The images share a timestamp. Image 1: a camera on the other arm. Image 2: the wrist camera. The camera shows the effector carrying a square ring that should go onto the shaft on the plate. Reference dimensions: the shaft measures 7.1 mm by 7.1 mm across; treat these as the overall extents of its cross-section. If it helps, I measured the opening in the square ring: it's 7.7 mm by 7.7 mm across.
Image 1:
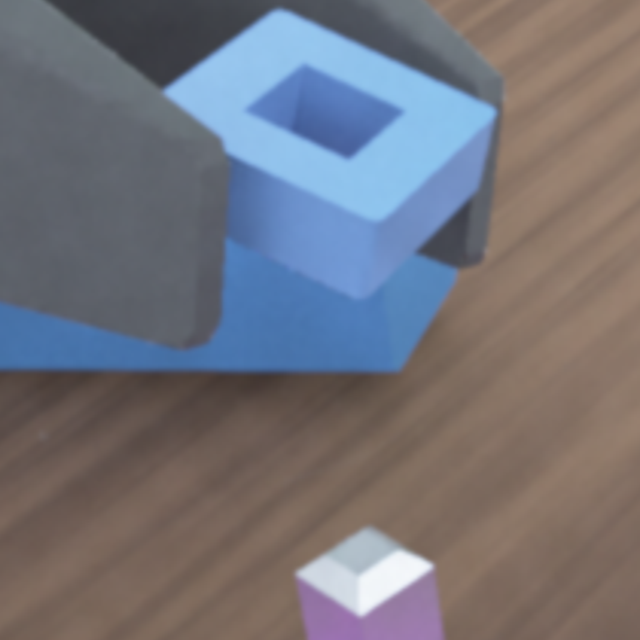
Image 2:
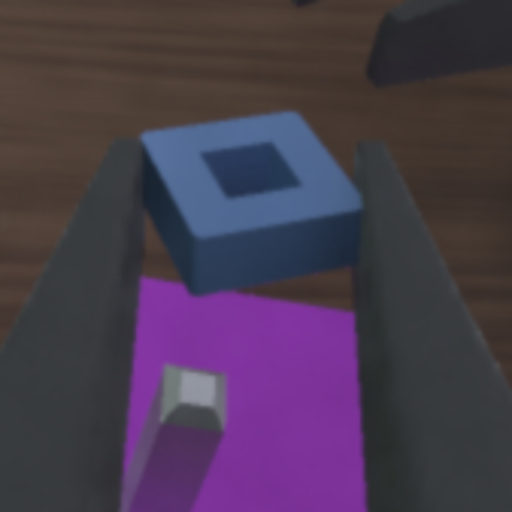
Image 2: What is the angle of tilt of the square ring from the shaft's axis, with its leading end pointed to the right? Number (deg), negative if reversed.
12
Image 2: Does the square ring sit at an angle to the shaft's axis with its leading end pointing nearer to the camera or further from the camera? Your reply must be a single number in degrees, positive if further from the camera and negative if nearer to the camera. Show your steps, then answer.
Leading end at x=244, y=227
10 mm back along its center line: x=253, y=138
If it were straight, that would be at x=271, y=156
The difference has a component of 13.6 px further from the camera
At about 7.71 px/mm, that's 13.6 / 7.71 = 1.8 mm
Its back end leans asin(1.8 / 10) = 10° that way, so its leading end points nearer to the camera
So: -10
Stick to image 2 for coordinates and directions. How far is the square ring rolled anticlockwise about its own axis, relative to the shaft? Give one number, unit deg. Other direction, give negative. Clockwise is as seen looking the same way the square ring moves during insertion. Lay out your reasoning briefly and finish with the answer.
Across its leading end, its midline runs from x=160, y=242 to x=323, y=212
Matched to the shaft, that would run from x=156, y=222 to x=331, y=231
So it's rolled about 20° anticlockwise
So: 20
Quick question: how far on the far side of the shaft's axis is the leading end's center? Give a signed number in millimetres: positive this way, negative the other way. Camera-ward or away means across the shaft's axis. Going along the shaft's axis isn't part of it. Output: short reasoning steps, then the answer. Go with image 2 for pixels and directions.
Image 2: leading end at x=244, y=227, shaft at x=197, y=388
Image 1: leading end at x=311, y=191, shaft at x=362, y=552
Let g be the gap along the axis, d the offset away from image 2's camera, and s the offset to the right in image 2
s ≈ -1.5 mm
In image 2 it looks 14.8 mm out along the axis: 0.58 g + 0.82 d + 0.01 s = 14.8
In image 1 it looks 24.4 mm out along the axis: 0.76 g - 0.61 d - 0.21 s = 24.4
Solving: g = 29.5 mm, d = -2.8 mm
So: -2.8
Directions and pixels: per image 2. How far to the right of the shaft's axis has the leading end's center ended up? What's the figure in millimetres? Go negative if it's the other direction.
-1.5
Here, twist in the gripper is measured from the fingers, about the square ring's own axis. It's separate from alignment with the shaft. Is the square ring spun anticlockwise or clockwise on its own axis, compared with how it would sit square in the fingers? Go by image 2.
Anticlockwise
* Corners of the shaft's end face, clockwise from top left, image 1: x=324, y=554, x=364, y=529, x=398, y=550, x=359, y=577
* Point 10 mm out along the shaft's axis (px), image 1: x=344, y=447
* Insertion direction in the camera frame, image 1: [-0.02, 0.78, 0.62]
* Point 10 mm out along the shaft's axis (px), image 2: x=219, y=334
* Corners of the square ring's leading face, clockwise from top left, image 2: x=134, y=190, x=289, y=164, x=361, y=266, x=190, y=301
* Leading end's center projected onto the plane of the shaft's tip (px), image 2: x=177, y=403
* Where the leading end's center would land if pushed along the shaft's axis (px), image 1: x=364, y=526
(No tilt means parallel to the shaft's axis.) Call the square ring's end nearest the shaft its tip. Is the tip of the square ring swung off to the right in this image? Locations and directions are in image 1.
No.
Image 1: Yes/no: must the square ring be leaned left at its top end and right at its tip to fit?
yes
